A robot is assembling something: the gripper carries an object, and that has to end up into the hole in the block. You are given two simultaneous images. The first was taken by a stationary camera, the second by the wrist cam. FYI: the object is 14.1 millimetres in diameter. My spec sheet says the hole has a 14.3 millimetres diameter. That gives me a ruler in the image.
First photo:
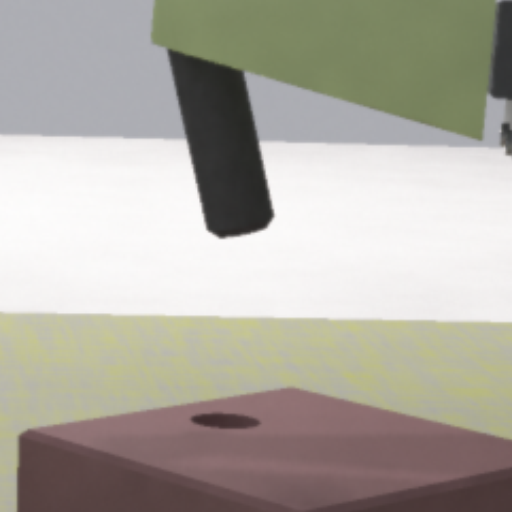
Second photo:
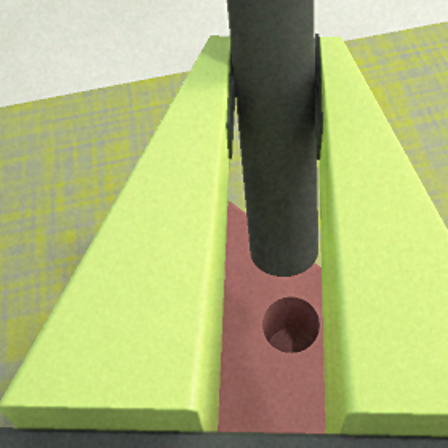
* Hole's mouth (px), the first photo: (225, 420)
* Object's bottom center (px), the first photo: (242, 232)
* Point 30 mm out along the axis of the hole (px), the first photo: (230, 274)
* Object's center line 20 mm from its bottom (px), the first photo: (221, 135)
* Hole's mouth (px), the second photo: (291, 324)
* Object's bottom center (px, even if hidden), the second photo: (284, 256)
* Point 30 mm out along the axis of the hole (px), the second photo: (288, 266)
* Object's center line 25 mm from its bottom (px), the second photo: (279, 164)
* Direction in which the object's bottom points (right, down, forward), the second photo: [0.06, 0.84, 0.54]
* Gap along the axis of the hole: 38.8 mm
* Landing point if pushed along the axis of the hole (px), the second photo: (288, 333)
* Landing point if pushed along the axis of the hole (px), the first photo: (236, 422)
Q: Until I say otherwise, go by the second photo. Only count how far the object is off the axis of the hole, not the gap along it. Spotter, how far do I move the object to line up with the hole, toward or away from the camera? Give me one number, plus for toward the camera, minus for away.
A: -2.3 mm
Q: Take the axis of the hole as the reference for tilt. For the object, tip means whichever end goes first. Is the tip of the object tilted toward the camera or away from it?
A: toward
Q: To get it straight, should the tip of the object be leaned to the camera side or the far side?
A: Lean it 14° to the far side.
